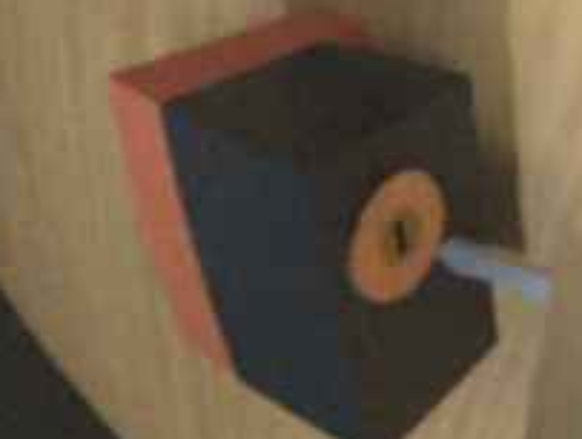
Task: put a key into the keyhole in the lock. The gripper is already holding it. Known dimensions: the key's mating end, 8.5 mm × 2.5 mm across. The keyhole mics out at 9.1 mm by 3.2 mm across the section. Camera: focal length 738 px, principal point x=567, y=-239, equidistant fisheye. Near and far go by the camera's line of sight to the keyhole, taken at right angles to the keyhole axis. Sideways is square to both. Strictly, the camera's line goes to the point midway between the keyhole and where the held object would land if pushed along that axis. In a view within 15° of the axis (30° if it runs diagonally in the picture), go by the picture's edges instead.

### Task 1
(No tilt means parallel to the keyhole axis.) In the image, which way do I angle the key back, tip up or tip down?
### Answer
Tip down
